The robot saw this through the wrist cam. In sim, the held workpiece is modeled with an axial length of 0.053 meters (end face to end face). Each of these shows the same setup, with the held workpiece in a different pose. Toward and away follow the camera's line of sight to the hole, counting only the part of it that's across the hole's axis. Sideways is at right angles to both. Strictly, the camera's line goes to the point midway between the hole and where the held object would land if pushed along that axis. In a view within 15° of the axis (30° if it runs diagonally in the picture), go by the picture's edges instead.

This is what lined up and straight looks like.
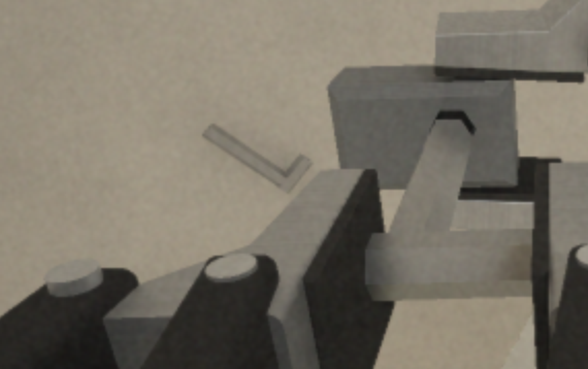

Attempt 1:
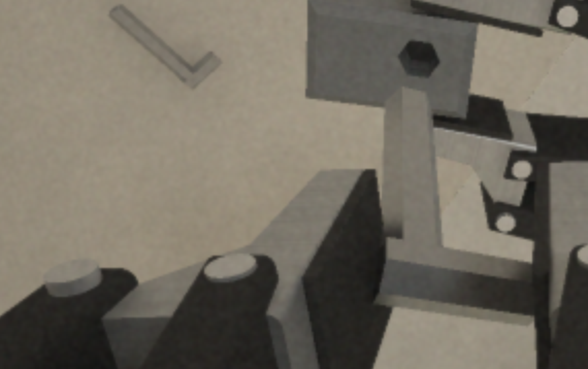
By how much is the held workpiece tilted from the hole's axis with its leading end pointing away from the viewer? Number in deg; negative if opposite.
-4

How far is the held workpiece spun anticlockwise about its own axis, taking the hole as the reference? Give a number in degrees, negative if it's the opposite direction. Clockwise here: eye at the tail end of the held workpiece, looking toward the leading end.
-9

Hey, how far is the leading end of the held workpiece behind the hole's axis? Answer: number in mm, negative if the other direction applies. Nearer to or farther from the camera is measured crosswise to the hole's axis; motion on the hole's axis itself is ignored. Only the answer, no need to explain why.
0.0

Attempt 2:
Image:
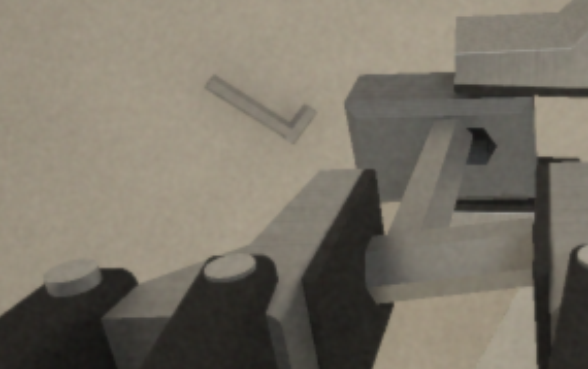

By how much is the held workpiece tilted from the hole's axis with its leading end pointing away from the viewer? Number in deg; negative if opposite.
6

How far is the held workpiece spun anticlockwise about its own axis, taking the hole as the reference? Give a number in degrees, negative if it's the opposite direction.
5

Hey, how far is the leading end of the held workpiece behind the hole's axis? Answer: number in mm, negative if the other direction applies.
-1.1

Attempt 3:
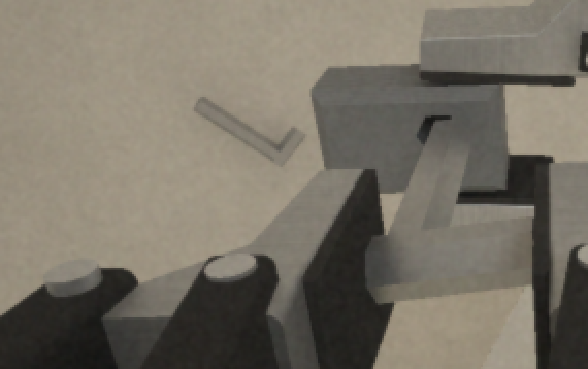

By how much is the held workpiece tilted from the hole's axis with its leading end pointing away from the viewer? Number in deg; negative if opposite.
3

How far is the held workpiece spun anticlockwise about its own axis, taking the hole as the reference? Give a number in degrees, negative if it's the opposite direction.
6

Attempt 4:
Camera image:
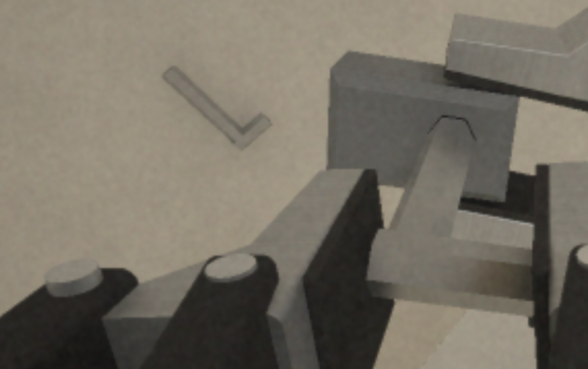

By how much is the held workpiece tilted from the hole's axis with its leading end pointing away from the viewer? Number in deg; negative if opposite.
0

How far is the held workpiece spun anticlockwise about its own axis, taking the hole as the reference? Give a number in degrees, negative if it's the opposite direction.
0

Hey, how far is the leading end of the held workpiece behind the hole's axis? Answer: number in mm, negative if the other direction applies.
0.0

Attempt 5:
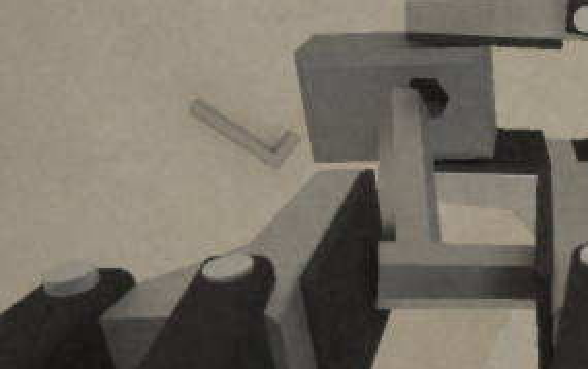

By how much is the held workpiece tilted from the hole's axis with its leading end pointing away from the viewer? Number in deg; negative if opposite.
-3

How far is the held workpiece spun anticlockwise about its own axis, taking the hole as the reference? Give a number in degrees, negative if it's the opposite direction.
-11

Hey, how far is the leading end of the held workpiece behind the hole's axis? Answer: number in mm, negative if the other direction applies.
1.9

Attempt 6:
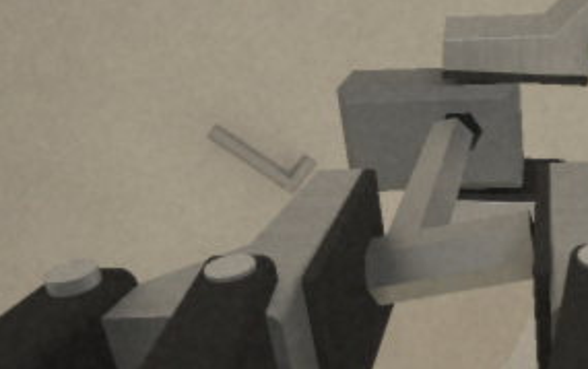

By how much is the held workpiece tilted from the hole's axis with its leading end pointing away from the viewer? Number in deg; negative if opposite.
0

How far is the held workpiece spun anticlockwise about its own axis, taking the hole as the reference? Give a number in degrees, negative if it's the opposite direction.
9

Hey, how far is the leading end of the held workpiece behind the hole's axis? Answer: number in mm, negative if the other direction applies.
-1.0

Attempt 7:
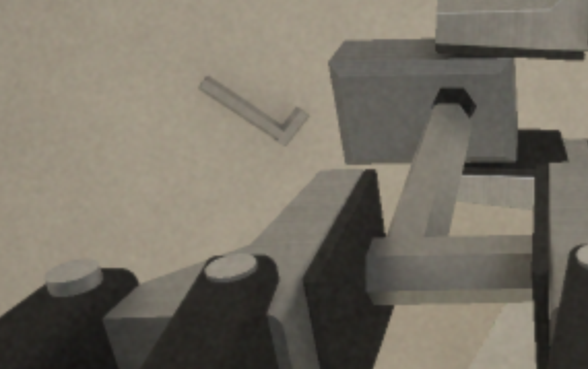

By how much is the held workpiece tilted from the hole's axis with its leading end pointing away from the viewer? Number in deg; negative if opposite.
0

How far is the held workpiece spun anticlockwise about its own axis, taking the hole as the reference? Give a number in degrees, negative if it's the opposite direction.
0

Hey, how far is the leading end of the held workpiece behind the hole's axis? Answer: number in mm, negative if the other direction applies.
0.0
